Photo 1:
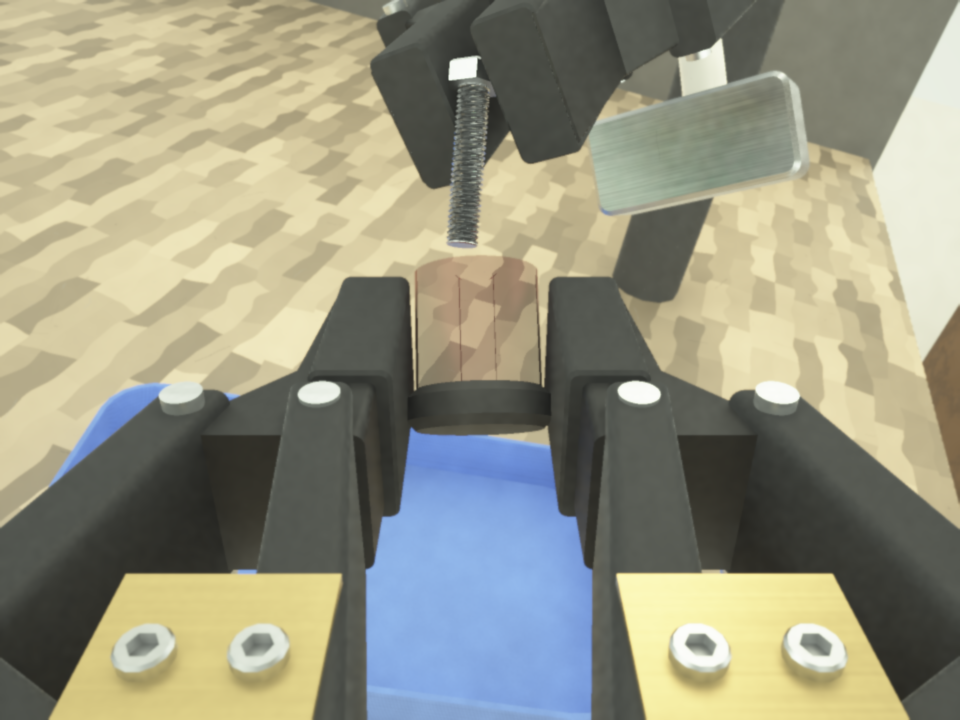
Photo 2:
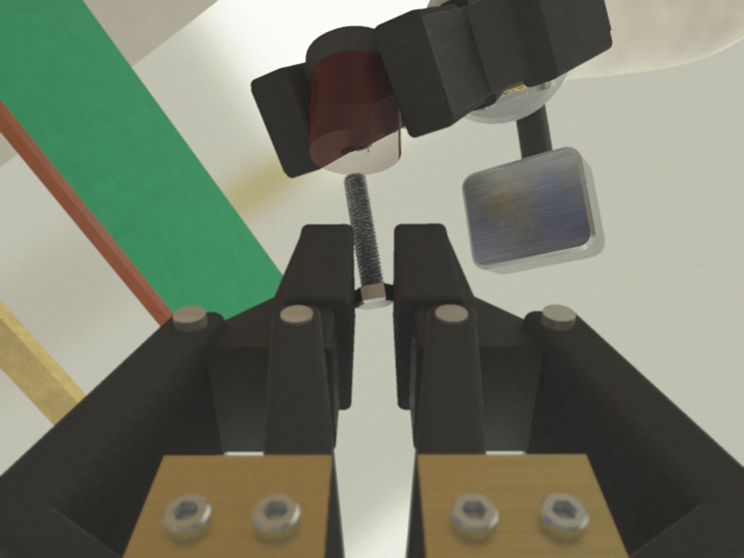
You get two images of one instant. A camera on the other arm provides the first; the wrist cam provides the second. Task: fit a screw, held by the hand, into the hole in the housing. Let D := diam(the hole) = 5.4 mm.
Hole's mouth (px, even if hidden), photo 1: (475, 273)
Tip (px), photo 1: (461, 245)
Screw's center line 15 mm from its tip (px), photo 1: (469, 147)
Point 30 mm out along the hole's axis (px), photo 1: (470, 92)
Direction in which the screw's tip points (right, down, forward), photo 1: [-0.08, 1.00, -0.04]
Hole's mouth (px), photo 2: (355, 153)
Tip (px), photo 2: (354, 177)
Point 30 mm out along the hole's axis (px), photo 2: (354, 294)
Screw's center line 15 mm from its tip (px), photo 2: (365, 245)
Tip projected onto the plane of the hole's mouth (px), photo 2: (354, 162)
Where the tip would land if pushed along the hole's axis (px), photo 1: (462, 268)

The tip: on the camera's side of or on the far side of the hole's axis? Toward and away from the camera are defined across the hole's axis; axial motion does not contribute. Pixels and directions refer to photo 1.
Camera's side

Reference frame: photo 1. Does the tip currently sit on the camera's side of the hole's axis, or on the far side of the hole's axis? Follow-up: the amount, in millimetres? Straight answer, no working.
2.8 mm to the camera's side

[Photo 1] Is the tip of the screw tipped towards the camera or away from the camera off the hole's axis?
Away

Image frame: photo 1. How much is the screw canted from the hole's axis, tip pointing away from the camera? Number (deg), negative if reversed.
8

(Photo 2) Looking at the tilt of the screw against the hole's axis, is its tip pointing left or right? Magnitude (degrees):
9 degrees left

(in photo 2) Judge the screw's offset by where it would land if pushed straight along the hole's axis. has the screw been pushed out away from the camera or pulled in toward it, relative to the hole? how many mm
pushed out away from the camera, 3.5 mm

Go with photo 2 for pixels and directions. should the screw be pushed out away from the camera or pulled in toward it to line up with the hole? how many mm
pulled in toward the camera, 3.5 mm

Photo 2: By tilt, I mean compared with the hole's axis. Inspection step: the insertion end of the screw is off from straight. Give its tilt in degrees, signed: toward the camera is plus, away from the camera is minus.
3°

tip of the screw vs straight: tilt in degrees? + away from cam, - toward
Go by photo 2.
-3°
